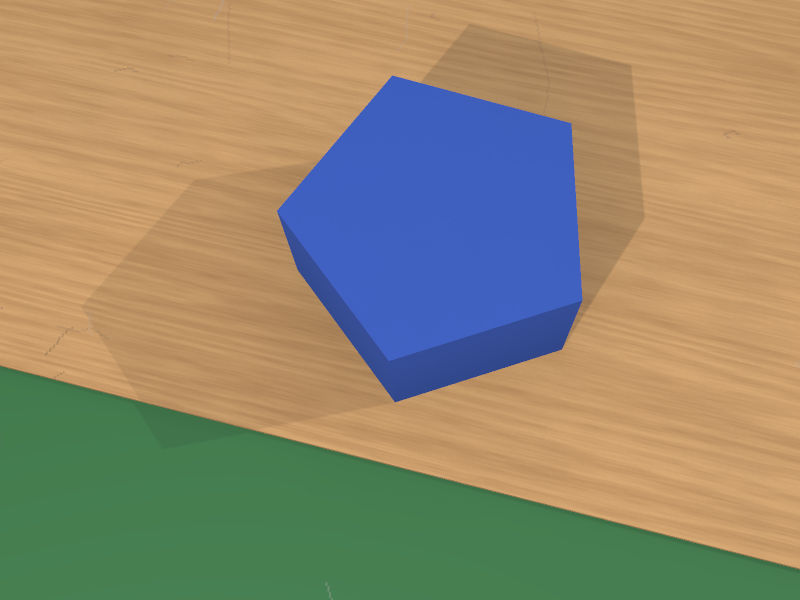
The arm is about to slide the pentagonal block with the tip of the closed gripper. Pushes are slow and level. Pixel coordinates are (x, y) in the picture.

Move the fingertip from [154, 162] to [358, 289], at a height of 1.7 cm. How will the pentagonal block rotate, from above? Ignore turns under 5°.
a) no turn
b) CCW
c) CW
b
